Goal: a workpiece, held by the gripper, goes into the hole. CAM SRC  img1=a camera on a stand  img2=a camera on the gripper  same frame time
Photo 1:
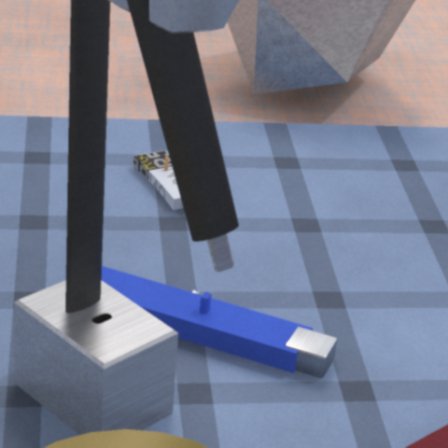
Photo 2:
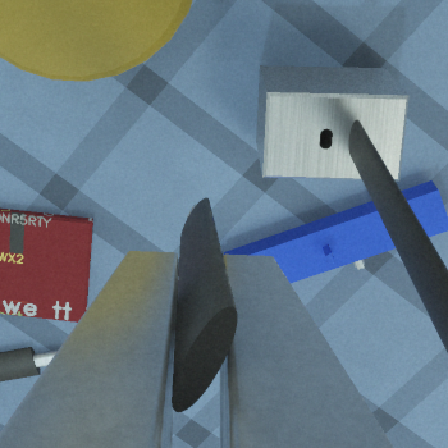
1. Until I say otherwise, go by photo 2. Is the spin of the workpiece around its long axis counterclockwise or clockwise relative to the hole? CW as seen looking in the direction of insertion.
Clockwise
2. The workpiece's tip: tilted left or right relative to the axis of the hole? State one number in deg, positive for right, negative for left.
-5.0
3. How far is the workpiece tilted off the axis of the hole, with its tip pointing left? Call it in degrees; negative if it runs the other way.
+5.0
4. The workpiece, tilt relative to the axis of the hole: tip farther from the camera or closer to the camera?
Farther
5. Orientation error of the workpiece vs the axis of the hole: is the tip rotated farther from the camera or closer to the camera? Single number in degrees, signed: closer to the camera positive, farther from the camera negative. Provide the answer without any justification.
-18.4
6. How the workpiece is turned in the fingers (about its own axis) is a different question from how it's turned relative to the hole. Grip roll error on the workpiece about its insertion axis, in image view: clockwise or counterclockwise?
clockwise
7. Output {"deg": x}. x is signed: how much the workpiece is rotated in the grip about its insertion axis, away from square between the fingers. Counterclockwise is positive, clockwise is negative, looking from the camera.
{"deg": -27.7}
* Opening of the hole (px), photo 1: (102, 318)
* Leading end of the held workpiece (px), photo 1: (224, 266)
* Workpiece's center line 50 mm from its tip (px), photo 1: (168, 45)
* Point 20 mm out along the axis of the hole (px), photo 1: (104, 233)
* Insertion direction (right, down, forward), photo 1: [-0.11, 0.87, 0.48]
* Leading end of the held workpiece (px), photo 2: (194, 213)
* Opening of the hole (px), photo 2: (326, 139)
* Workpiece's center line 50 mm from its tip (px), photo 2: (198, 274)
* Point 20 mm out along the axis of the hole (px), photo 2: (343, 178)
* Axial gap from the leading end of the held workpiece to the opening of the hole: 23.7 mm
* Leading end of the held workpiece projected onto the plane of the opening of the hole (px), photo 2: (195, 162)
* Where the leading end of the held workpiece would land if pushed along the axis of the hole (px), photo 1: (215, 370)
